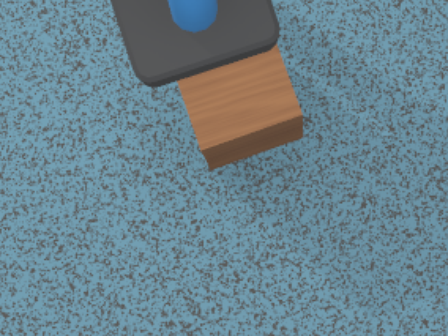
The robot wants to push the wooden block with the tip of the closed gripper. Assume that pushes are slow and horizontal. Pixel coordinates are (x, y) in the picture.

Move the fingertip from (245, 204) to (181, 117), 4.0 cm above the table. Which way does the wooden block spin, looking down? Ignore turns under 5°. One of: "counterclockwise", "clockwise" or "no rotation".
clockwise

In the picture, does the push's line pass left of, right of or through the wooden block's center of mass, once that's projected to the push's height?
Left of it

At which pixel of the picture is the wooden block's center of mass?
(239, 99)
